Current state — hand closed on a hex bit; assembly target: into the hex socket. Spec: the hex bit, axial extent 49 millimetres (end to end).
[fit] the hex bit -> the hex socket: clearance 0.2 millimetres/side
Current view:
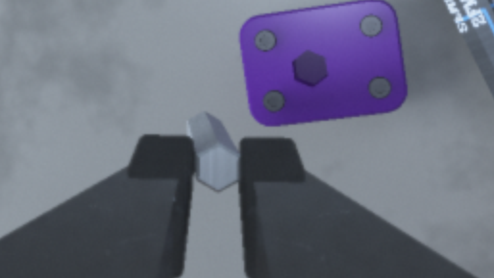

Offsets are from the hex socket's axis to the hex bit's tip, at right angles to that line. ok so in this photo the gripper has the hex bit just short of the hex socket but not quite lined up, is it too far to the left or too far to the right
too far to the left
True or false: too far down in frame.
True
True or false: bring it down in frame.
False
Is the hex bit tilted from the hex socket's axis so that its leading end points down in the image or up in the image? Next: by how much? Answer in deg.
Down, 1°
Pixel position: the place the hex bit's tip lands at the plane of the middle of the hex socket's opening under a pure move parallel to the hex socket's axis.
(211, 122)
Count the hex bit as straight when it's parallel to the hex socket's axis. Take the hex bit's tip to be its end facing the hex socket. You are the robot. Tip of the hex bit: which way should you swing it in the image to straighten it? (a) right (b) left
a
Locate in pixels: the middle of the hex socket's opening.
(309, 68)
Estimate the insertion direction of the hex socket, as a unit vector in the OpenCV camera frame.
[0.18, -0.04, 0.98]
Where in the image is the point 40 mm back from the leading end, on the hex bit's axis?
(215, 159)
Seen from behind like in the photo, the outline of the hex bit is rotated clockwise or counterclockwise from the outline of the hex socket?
clockwise
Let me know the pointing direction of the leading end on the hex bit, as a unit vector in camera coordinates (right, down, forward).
[-0.01, -0.03, 1.00]
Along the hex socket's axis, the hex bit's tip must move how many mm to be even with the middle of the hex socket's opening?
Hard to tell from nearly end-on: about 2 to 23 mm. A side view would help.
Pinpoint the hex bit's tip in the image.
(203, 129)
